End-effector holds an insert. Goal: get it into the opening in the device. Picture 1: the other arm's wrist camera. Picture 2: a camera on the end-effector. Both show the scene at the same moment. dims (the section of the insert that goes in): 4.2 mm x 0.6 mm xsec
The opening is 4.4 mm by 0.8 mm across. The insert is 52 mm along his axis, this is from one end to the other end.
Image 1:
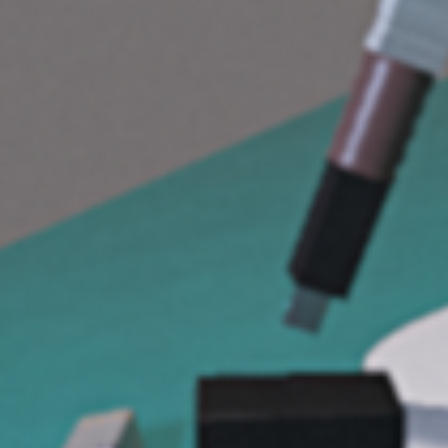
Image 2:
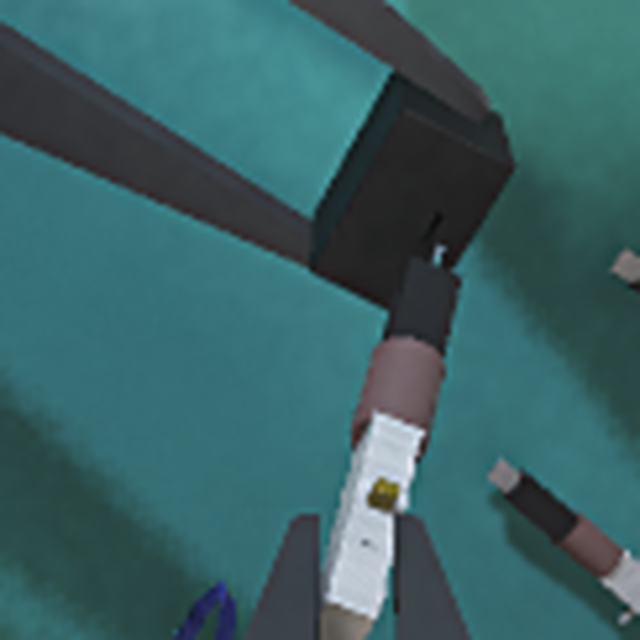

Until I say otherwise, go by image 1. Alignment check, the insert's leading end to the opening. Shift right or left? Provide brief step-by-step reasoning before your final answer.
Leading end at [299, 329], opening at [292, 384]
Gap along the axis ≈ 5.9 mm
Pushed straight in, it lands at [299, 382]
Its miss has a component of 7.7 px right
Scale that way ≈ 9.34 px/mm
Offset = 7.7 / 9.34 = 0.8 mm
Answer: left
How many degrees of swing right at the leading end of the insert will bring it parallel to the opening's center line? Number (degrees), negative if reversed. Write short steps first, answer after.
Leading end at [299, 329]
30 mm back along its center line: [405, 53]
If it were straight, that would be at [295, 33]
The difference has a component of 110.1 px right
At about 10.17 px/mm, that's 110.1 / 10.17 = 10.8 mm
Its rear end leans asin(10.8 / 30) = 21° that way, so its leading end points left
Answer: 21
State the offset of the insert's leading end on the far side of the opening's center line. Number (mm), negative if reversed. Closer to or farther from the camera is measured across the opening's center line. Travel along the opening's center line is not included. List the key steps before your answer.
Image 1: leading end at [299, 329], opening at [292, 384]
Image 2: leading end at [435, 256], opening at [432, 229]
Let g be the gap along the axis, d the offset away from image 1's camera, and s the offset to the right in image 1
s ≈ 0.8 mm
In image 1 it looks 5.8 mm out along the axis: 0.95 g + 0.31 d = 5.8
In image 2 it looks 0.0 mm across the axis (right is positive): 0.77 d - 0.64 s = 0.0
Solving: g = 5.9 mm, d = 0.7 mm
Answer: 0.7
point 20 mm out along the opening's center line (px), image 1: [289, 196]
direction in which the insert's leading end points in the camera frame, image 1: [-0.35, 0.88, 0.33]
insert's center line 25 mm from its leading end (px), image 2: [395, 414]
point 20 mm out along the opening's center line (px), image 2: [440, 295]
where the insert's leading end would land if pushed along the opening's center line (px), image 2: [433, 238]
